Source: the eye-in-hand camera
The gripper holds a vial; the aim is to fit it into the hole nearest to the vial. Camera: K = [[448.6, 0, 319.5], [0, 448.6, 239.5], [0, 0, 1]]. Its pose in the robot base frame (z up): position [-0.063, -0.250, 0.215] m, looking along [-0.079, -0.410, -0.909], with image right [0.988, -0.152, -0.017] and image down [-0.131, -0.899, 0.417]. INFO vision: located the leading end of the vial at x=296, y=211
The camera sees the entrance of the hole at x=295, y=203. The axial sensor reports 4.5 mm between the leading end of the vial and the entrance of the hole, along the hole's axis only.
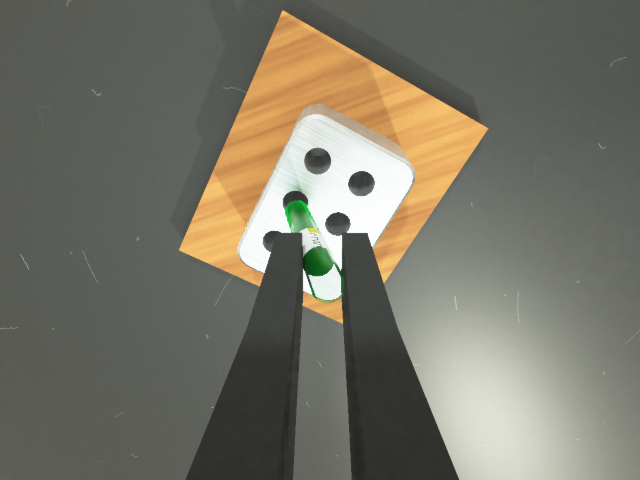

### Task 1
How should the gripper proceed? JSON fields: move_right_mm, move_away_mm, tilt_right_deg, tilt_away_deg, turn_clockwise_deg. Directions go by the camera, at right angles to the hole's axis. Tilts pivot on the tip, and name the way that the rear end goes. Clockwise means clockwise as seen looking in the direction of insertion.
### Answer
{"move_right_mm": -0.9, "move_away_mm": -1.2, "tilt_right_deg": -11, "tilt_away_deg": 5, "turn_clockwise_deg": 0}

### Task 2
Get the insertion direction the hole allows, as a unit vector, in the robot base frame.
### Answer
[0.00, 0.00, -1.00]

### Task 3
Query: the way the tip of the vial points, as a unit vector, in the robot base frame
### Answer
[-0.20, -0.02, -0.98]

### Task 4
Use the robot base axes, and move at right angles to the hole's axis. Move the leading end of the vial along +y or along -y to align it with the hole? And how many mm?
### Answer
1 mm +y

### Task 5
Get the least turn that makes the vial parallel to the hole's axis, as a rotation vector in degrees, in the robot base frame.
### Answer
[1, -12, 0]
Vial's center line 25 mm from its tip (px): x=307, y=236
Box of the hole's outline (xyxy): [282, 190, 308, 215]
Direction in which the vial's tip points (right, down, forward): [-0.18, -0.37, 0.91]
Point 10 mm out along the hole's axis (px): x=293, y=213
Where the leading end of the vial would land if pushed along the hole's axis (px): x=297, y=206
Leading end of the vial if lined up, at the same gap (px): x=294, y=207
